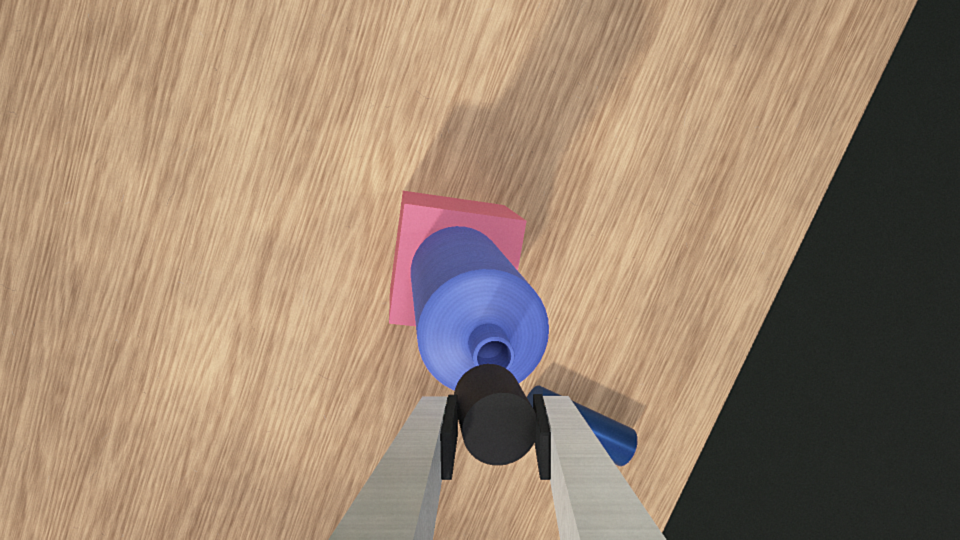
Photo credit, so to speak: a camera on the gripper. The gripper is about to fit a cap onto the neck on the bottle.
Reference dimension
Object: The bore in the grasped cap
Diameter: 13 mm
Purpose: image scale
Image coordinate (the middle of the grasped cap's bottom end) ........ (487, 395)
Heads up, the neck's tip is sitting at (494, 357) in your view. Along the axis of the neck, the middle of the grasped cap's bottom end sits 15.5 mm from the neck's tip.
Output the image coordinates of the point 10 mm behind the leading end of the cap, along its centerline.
(493, 412)
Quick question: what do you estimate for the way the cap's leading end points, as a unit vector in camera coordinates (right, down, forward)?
[-0.13, -0.16, 0.98]
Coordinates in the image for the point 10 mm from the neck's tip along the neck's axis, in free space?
(500, 372)
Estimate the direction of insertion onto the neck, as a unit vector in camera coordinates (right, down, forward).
[-0.14, -0.23, 0.96]
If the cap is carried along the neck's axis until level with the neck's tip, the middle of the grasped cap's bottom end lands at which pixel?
(478, 370)
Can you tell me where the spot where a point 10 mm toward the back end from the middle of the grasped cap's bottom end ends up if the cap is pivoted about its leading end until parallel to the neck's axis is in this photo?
(493, 415)
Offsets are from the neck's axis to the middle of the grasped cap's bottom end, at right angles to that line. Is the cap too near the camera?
No
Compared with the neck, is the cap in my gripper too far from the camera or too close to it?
It's too far from the camera.
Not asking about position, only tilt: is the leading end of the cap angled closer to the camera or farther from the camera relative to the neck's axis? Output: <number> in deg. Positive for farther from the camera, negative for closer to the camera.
+4
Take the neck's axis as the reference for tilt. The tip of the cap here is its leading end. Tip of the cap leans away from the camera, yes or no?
Yes
